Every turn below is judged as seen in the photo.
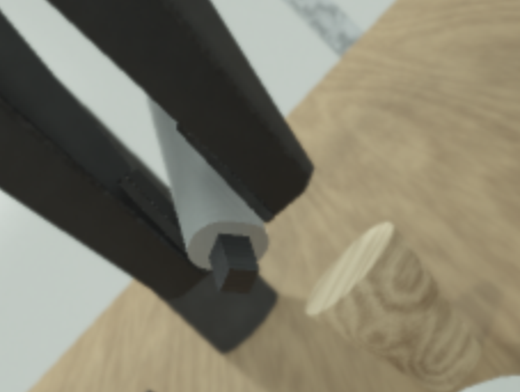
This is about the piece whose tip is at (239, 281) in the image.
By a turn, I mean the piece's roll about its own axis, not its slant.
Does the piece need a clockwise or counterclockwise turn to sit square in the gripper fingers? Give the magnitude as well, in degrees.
clockwise, 24°
